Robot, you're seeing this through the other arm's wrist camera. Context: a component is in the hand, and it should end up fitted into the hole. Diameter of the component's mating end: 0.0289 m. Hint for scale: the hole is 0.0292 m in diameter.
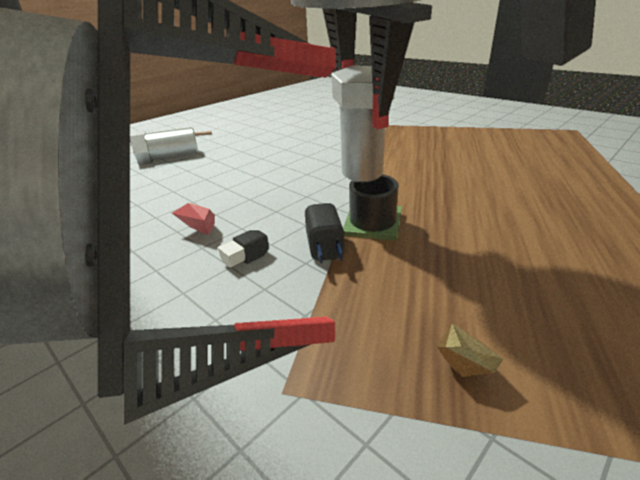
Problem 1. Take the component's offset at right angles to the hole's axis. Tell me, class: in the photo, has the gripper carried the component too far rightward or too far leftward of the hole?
It has carried it too far leftward.
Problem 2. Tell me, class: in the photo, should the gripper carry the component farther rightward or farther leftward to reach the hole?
It should carry it farther rightward.
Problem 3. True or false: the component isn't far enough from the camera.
True
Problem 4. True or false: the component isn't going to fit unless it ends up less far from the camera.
False
